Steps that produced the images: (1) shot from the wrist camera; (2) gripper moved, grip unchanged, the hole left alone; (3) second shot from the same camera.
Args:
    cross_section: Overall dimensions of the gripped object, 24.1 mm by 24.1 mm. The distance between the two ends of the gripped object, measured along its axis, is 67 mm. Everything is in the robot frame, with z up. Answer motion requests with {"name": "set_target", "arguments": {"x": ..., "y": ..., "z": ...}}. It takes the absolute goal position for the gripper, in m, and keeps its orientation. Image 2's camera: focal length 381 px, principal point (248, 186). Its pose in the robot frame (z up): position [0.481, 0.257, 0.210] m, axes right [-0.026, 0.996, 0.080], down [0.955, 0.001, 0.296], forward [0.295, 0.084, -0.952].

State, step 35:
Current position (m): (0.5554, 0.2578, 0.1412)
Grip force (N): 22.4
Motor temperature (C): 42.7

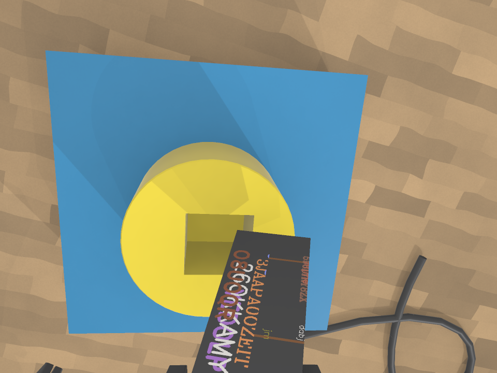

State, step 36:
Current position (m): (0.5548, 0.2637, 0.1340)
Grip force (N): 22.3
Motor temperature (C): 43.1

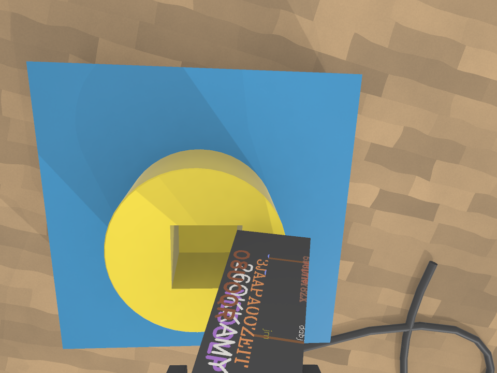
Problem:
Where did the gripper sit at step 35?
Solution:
(0.5554, 0.2578, 0.1412)
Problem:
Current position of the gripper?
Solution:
(0.5548, 0.2637, 0.1340)
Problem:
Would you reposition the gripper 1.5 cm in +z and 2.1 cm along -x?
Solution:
{"name": "set_target", "arguments": {"x": 0.5338, "y": 0.2637, "z": 0.1490}}
